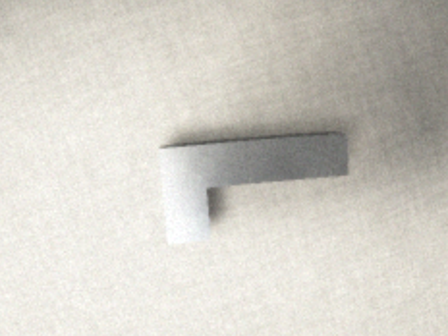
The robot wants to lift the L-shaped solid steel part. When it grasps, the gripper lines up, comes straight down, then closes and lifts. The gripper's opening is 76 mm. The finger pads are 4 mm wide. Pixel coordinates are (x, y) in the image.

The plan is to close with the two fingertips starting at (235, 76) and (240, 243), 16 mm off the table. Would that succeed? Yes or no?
Yes
